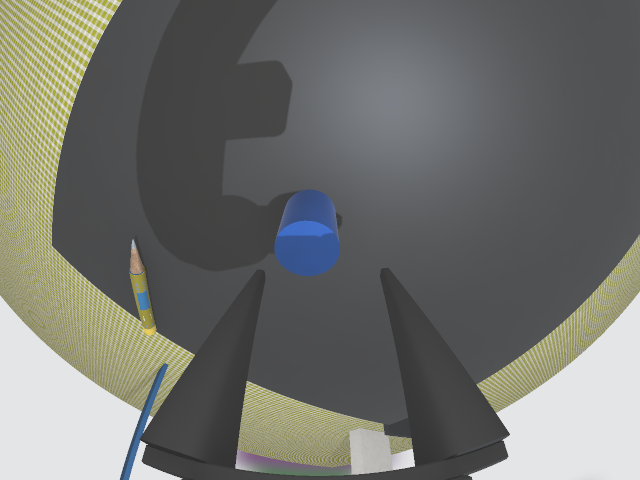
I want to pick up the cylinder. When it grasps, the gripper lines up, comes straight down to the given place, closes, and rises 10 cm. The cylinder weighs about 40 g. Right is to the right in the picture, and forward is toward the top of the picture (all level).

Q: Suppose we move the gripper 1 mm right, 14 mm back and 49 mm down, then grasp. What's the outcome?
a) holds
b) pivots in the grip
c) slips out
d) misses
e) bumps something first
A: c
